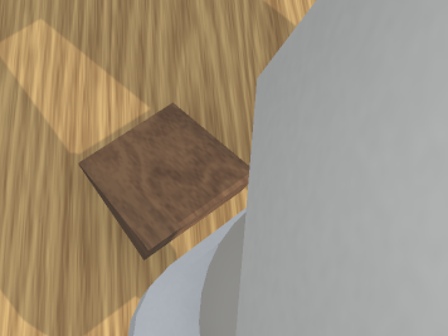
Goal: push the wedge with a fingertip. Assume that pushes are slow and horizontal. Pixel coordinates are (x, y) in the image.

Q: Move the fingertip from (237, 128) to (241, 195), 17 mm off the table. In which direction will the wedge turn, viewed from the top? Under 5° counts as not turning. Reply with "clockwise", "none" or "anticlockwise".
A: clockwise
